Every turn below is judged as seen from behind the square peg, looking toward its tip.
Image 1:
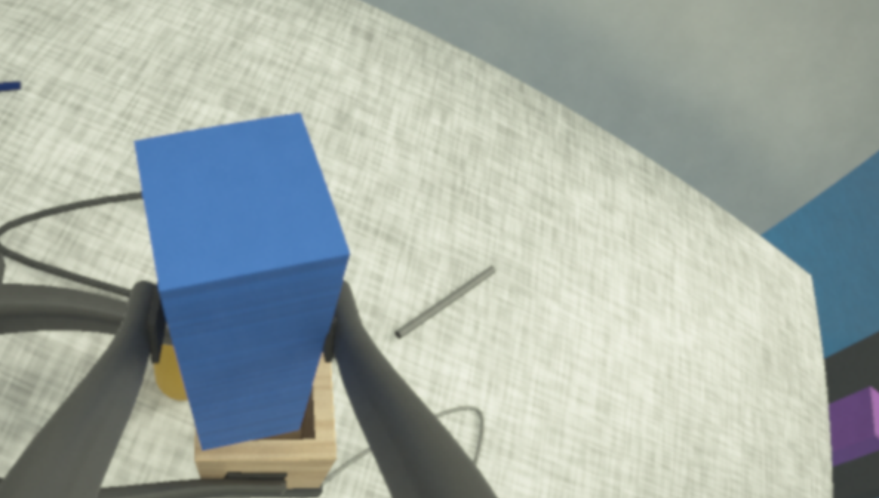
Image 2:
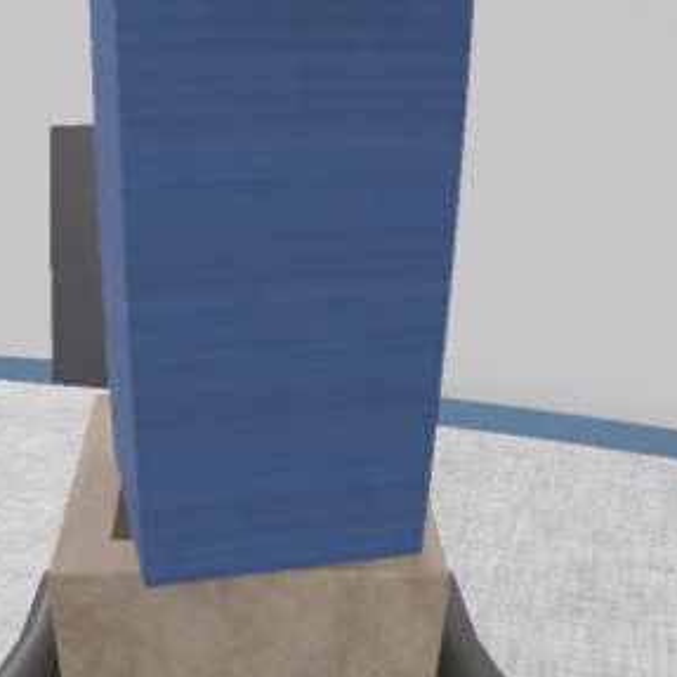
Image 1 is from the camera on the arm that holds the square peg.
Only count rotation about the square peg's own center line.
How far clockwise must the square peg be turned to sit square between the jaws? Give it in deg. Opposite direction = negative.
12

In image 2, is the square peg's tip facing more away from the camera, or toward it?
Away
